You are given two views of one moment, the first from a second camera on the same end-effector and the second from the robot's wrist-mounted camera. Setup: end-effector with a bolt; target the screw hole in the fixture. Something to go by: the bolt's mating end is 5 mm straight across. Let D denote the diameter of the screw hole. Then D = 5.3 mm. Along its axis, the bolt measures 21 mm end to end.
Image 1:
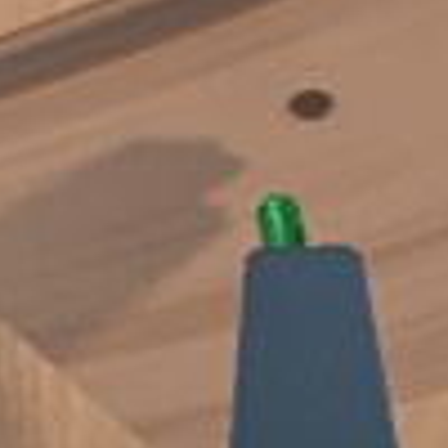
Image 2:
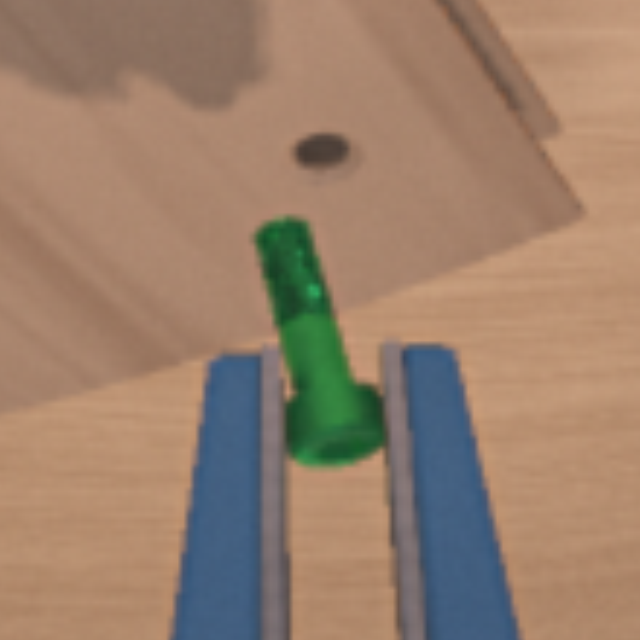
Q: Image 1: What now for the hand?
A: Tilt the bolt's tail end 5° left and 8° away from the camera, pivoting on its tip. Shift the bolt 4.8 mm right and 3.8 mm towards the camera. Then guide it straight in.
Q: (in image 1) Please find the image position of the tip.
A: [277, 208]
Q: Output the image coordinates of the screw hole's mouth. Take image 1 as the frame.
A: [311, 110]
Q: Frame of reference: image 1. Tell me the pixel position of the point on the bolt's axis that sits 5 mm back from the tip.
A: [283, 237]
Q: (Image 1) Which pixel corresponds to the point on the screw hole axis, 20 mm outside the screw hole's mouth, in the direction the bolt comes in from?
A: [325, 238]
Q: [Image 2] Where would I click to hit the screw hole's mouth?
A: [322, 159]
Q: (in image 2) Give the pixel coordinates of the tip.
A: [281, 231]
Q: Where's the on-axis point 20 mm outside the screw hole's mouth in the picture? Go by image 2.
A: [341, 335]
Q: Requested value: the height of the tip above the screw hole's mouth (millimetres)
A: 11.8
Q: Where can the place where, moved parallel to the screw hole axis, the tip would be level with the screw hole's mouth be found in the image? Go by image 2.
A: [273, 130]
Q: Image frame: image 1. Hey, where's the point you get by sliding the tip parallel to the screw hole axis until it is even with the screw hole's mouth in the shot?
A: [272, 136]
